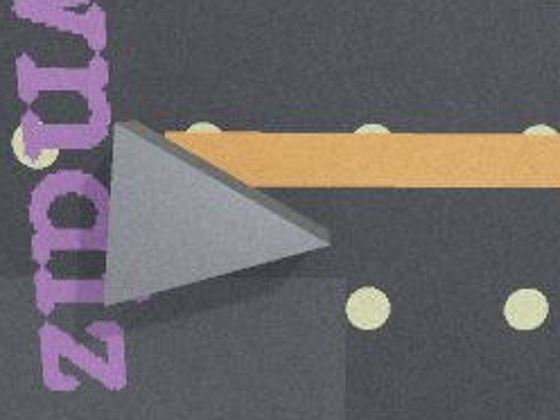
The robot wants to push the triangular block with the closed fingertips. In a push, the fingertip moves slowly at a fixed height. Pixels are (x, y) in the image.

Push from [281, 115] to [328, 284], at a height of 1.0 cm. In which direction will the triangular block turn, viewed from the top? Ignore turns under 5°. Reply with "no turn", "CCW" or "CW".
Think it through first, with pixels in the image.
In the image, it goes mostly down.
The center of mass is at [190, 219].
The push's line passes right of the center of mass.
Pushing down, right of the center of mass, turns it clockwise.
Answer: CW
